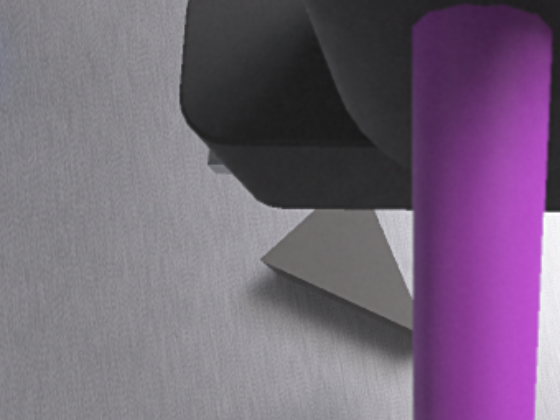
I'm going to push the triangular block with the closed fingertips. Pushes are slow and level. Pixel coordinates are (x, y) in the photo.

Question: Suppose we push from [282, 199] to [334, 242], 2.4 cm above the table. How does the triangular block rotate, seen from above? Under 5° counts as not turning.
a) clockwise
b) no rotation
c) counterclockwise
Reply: b
